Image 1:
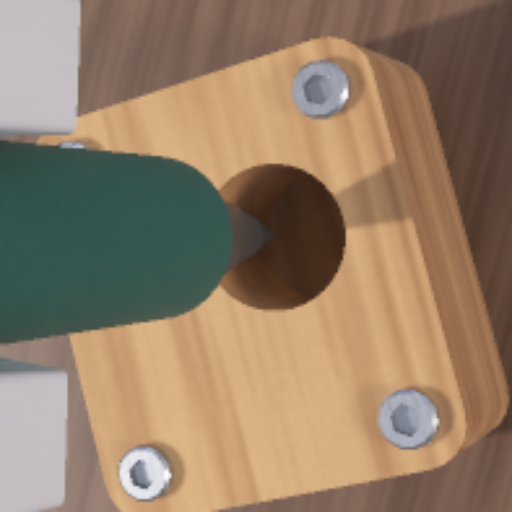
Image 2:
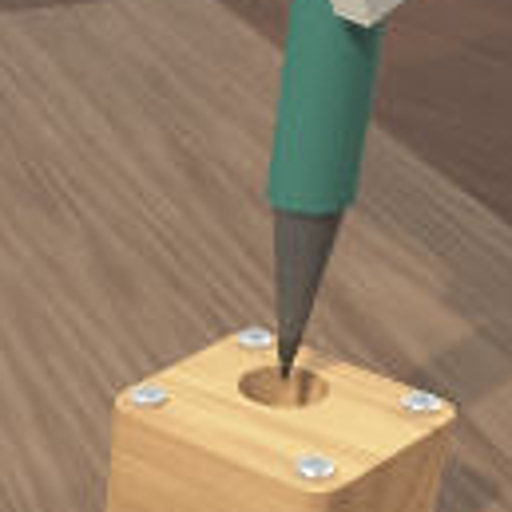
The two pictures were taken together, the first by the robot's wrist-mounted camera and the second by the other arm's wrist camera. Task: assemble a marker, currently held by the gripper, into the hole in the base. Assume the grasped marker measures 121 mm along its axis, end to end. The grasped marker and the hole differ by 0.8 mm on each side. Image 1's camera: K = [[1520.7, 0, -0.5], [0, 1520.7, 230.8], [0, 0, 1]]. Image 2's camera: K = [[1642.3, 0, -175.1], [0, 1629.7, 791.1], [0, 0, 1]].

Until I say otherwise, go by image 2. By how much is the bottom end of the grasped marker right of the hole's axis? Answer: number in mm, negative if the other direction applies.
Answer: -0.2

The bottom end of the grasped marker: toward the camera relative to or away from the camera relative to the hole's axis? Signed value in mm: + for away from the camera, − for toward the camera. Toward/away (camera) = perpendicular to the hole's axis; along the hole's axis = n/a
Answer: 0.2
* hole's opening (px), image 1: (272, 237)
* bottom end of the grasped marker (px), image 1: (268, 234)
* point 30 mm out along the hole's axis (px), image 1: (170, 241)
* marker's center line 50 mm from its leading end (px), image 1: (68, 240)
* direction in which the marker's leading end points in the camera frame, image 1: [0.46, -0.01, 0.89]
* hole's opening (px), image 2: (283, 386)
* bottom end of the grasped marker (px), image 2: (283, 377)
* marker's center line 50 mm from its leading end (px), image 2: (327, 85)
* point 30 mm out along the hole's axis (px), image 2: (308, 221)
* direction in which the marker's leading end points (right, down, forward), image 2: [0.05, 0.75, 0.66]
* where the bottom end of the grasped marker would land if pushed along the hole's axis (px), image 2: (282, 386)
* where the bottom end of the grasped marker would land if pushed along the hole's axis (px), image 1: (272, 234)

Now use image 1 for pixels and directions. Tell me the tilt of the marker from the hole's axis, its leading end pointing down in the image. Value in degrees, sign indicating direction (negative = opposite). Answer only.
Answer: 0.1
